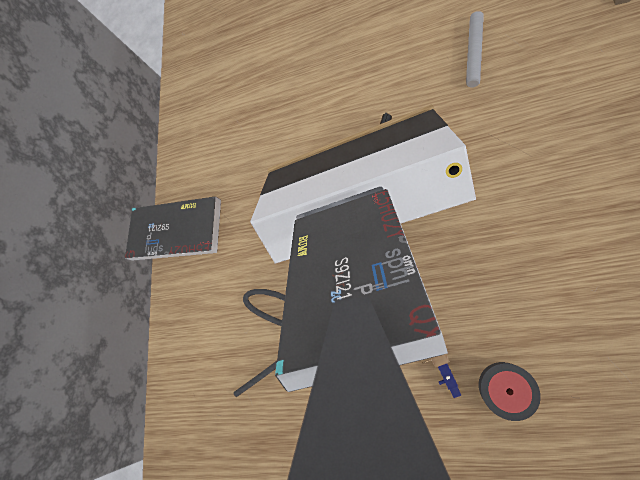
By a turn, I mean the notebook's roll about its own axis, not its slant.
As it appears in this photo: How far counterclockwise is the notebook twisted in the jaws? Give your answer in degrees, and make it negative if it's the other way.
15
